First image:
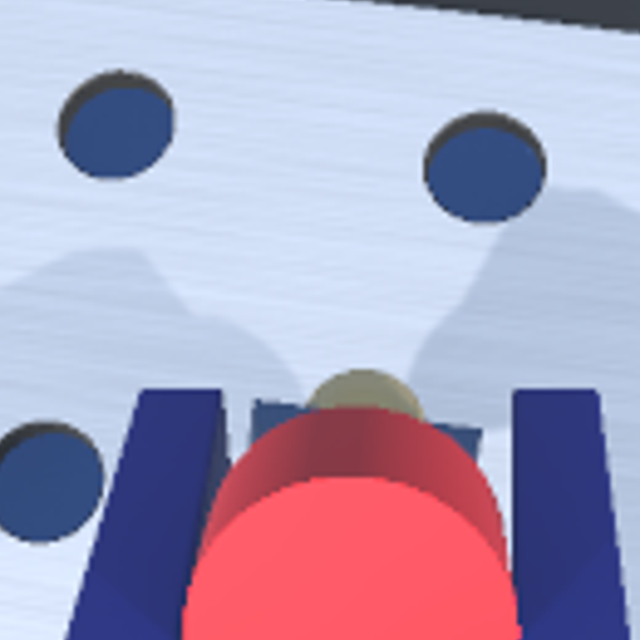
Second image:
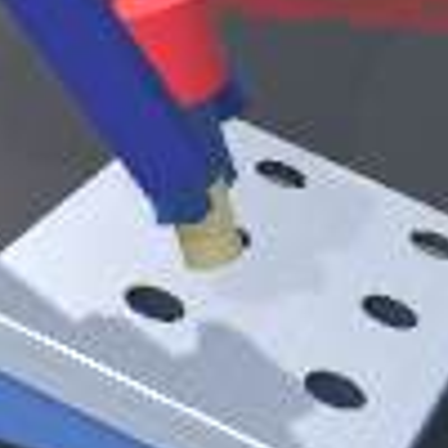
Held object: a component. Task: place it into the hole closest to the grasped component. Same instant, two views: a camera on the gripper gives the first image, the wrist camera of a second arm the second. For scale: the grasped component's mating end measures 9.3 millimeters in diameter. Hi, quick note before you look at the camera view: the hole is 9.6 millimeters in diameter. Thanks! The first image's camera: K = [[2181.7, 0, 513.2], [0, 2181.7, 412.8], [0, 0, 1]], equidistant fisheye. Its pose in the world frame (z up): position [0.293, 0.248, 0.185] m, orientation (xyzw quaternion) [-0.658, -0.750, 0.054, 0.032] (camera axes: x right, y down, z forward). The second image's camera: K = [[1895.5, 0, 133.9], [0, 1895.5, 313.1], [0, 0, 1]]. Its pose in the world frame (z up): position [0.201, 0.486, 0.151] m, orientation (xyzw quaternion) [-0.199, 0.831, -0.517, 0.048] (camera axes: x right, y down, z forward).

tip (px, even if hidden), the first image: (363, 428)
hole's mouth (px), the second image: (155, 303)

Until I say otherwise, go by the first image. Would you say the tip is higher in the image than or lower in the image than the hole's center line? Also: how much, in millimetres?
higher, 5.9 mm

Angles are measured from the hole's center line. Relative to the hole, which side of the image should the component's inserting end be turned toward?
Right
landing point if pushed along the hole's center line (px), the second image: (197, 304)
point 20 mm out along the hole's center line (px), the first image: (419, 464)
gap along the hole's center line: 8.9 mm

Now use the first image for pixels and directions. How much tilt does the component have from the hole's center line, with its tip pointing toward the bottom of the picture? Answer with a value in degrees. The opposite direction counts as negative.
-32

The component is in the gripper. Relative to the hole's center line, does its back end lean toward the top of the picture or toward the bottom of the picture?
down
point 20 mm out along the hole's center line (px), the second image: (193, 193)
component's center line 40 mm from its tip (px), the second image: (146, 16)
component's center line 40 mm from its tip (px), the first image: (352, 618)
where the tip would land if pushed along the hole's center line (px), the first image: (371, 460)
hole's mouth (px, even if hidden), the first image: (429, 533)
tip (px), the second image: (214, 257)
